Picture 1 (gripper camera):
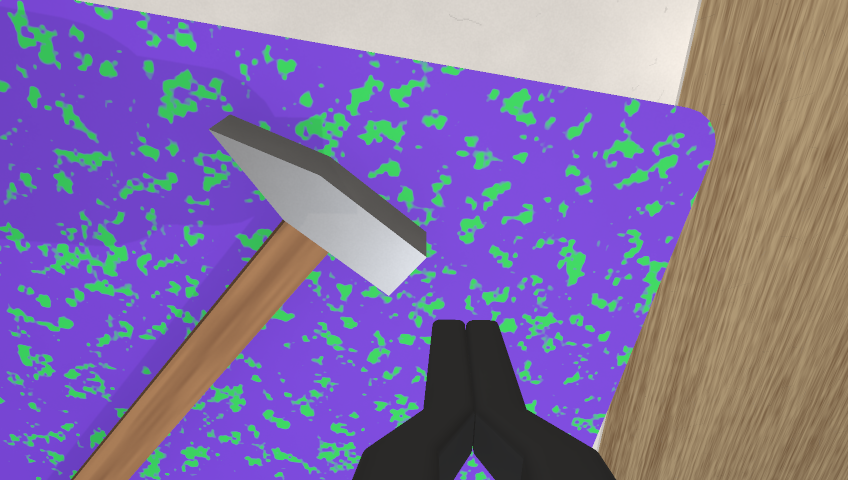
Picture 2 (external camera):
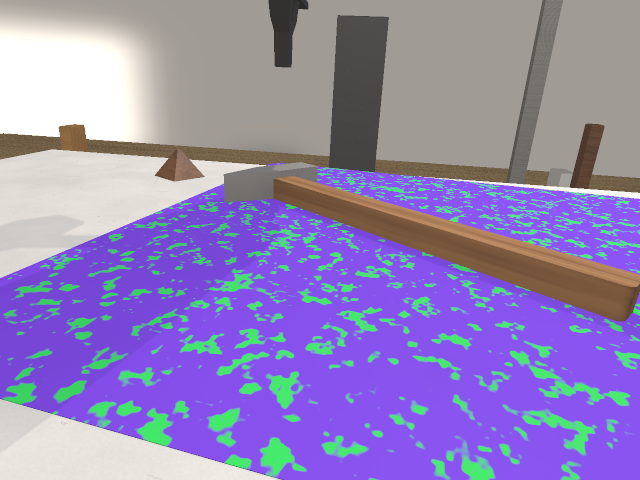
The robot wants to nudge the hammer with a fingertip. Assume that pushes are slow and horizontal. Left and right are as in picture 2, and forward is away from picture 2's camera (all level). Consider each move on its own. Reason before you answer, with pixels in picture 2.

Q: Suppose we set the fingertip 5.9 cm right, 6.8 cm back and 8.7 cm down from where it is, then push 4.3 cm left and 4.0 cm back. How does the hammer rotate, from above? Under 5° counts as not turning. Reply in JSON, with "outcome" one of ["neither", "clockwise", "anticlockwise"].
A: Center of mass: (293, 186)
Path: (349, 187) to (291, 197)
Looking along the push, its line passes 3.7 cm left of the center of mass.
Pushing on the left turns it clockwise.
Answer: {"outcome": "clockwise"}

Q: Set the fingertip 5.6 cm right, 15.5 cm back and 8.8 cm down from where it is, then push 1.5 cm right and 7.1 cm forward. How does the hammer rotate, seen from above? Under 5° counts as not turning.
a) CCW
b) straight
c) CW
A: Center of mass: (293, 186)
Path: (354, 221) to (367, 193)
Looking along the push, its line passes 6.1 cm right of the center of mass.
Pushing on the right turns it counterclockwise.
Answer: a

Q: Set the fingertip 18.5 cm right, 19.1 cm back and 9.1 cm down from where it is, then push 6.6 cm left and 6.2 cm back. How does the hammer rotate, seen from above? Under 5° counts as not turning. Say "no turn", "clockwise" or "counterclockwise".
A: Center of mass: (293, 186)
Path: (604, 259) to (533, 314)
Looking along the push, its line passes 21.4 cm left of the center of mass.
Pushing on the left turns it clockwise.
Answer: clockwise

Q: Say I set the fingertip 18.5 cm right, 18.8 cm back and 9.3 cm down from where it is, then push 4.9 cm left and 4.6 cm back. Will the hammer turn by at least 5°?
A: Center of mass: (293, 186)
Path: (598, 260) to (551, 296)
Looking along the push, its line passes 21.1 cm left of the center of mass.
Pushing on the left turns it clockwise.
Answer: Yes

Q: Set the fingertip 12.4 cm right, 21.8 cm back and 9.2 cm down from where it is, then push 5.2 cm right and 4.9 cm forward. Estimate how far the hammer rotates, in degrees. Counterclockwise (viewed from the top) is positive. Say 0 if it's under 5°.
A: Center of mass: (293, 186)
Path: (509, 279) to (564, 246)
Looking along the push, its line passes 19.2 cm right of the center of mass.
Pushing on the right turns it counterclockwise.
Answer: 17
